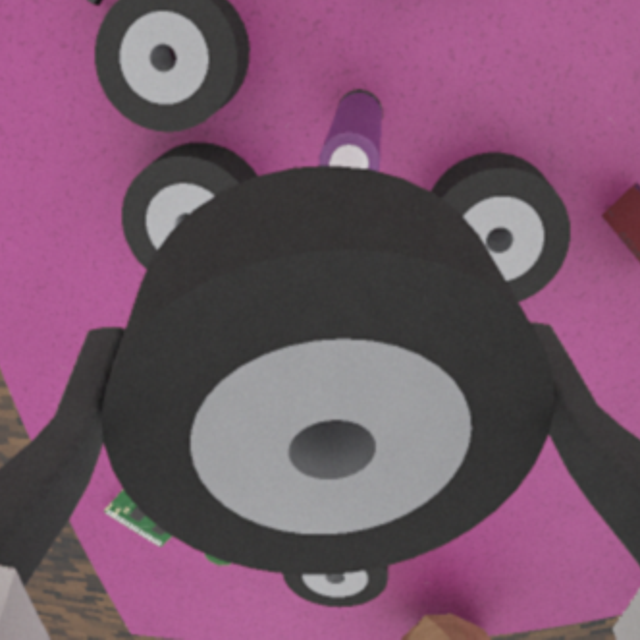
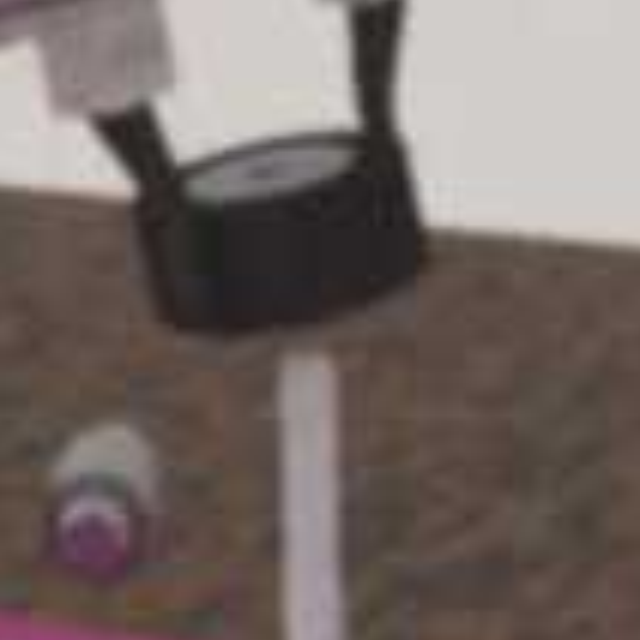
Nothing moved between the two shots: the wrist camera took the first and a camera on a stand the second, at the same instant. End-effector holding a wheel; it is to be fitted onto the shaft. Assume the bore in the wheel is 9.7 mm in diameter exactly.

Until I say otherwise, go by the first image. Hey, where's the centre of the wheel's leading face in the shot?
x=320, y=337
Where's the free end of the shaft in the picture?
x=322, y=284
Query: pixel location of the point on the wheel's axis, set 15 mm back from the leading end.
x=328, y=411
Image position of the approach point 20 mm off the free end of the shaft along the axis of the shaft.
x=306, y=353
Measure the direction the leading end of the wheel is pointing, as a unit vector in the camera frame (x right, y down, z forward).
[0.00, -0.38, 0.93]
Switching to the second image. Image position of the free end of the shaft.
x=306, y=359
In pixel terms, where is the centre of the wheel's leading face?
x=293, y=287
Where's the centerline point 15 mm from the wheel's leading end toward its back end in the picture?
x=276, y=206
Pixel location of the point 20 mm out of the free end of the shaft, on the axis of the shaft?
x=303, y=248
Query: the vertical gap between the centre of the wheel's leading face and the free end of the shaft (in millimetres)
12.9 mm
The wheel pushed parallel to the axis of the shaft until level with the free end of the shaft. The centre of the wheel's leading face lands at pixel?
x=295, y=358
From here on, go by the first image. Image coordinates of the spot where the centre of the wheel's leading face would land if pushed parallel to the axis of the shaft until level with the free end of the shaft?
x=329, y=294
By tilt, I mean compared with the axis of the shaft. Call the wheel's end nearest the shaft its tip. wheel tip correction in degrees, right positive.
10
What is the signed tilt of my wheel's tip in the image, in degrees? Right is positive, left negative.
-10°
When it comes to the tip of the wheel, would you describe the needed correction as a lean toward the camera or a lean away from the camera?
Away
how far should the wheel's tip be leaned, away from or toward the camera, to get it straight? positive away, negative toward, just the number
+4°
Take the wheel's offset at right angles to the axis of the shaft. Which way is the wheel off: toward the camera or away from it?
Away from the camera, 1.5 mm.
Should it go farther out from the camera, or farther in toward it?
Farther in toward the camera, 1.5 mm.
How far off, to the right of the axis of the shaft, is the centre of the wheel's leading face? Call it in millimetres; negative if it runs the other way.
1.3
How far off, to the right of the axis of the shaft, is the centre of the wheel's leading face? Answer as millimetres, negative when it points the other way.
1.3
